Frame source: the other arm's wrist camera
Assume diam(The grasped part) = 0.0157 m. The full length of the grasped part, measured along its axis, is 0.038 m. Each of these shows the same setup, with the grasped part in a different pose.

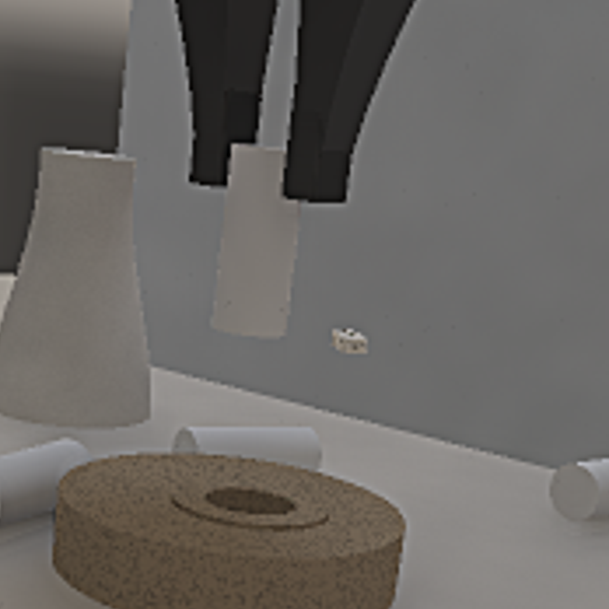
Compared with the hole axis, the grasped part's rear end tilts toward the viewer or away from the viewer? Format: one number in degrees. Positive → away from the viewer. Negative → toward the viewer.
0
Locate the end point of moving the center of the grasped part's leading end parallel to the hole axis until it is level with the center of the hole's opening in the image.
(229, 493)
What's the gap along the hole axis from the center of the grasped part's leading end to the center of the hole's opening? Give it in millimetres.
36.1 mm

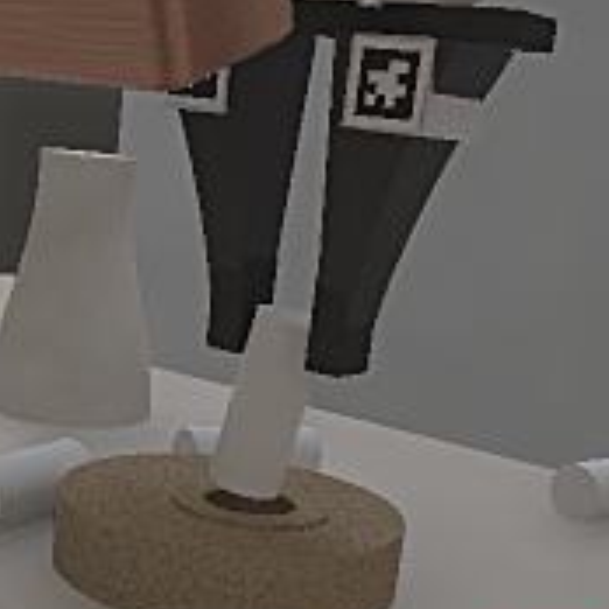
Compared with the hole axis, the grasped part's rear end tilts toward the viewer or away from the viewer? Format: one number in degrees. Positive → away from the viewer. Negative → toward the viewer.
-4
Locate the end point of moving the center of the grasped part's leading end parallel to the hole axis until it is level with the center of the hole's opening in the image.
(241, 500)
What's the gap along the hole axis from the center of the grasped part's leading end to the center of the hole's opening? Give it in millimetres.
3.8 mm

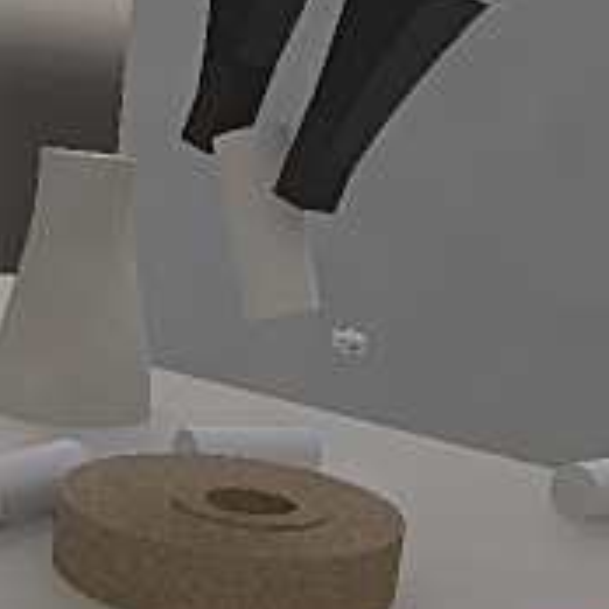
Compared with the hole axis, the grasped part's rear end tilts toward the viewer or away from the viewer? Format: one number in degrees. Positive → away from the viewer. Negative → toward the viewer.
8
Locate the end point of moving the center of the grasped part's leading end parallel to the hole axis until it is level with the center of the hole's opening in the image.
(259, 502)
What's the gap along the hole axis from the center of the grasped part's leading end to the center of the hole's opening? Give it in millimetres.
40.6 mm

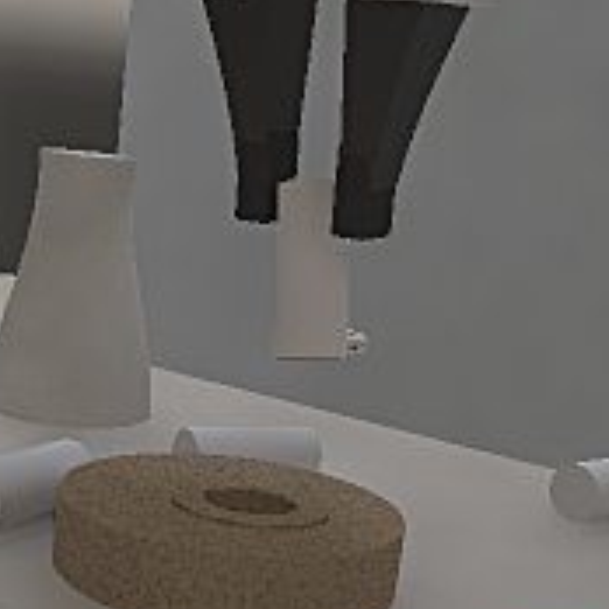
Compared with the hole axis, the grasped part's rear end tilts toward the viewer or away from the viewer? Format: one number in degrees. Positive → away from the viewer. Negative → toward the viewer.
14
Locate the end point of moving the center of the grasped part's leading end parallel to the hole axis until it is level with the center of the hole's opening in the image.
(293, 490)
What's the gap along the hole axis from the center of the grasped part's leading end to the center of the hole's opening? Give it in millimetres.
30.0 mm

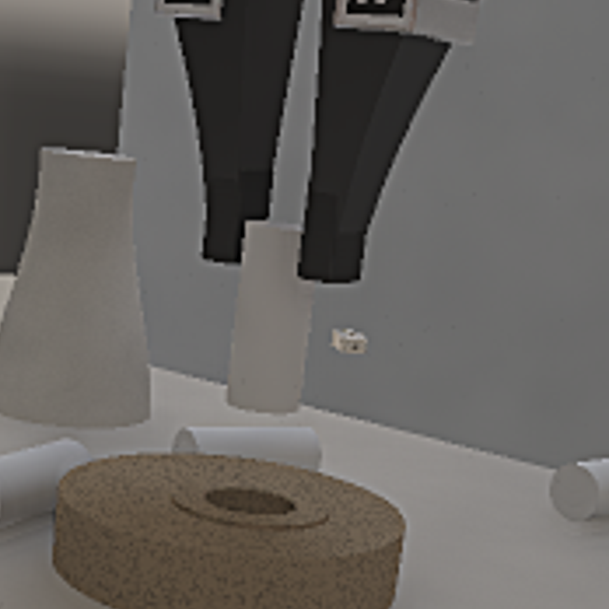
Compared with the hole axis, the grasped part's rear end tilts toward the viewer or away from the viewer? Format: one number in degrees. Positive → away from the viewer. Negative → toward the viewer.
0
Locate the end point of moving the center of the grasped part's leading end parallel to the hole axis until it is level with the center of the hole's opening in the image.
(250, 500)
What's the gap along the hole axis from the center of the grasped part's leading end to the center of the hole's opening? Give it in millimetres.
21.0 mm

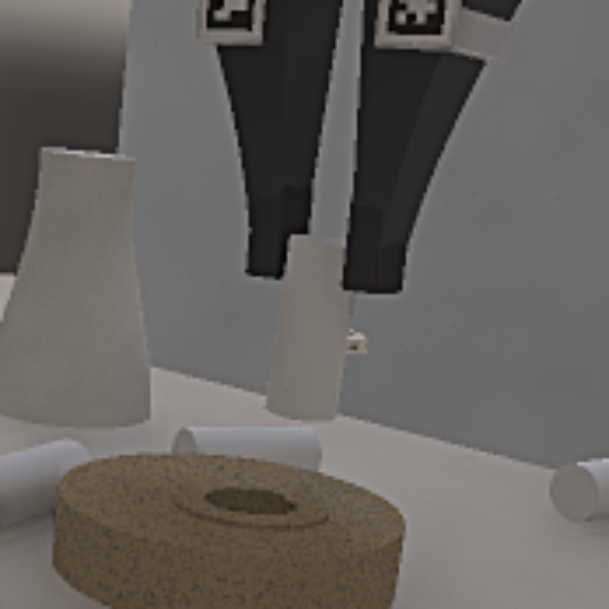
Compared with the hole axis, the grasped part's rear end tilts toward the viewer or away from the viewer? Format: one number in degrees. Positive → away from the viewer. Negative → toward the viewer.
-2
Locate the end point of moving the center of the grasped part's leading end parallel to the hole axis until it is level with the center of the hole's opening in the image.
(290, 491)
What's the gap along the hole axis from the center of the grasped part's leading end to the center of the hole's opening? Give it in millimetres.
18.2 mm

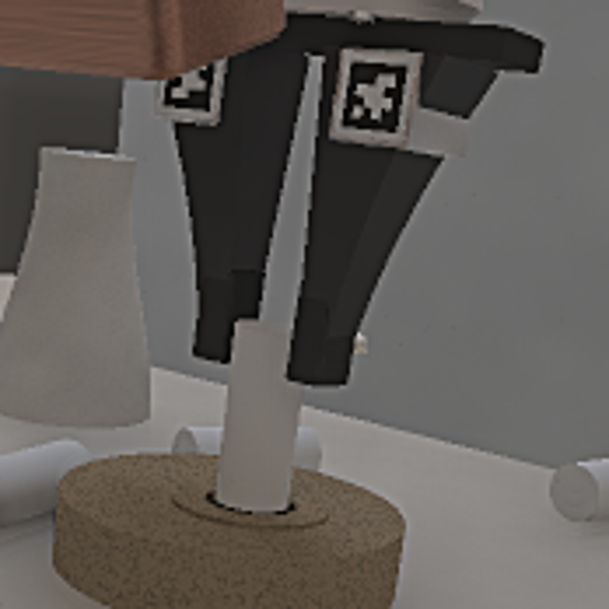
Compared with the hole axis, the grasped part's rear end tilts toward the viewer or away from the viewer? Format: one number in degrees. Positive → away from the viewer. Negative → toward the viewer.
0
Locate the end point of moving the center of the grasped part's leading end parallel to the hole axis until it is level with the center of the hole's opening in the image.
(251, 502)
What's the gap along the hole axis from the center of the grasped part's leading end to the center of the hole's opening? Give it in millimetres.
0.3 mm

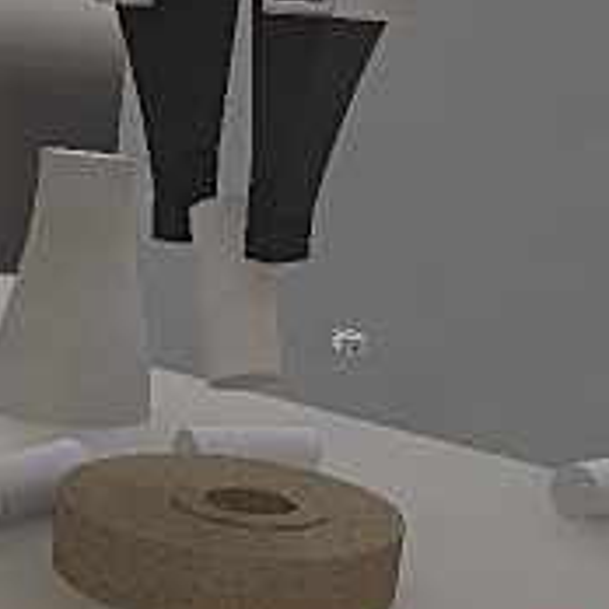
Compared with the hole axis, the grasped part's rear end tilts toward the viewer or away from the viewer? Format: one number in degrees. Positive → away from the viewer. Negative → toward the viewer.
23
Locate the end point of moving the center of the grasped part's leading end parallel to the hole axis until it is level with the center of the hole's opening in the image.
(231, 502)
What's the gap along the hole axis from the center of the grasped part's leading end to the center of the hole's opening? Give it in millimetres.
26.4 mm
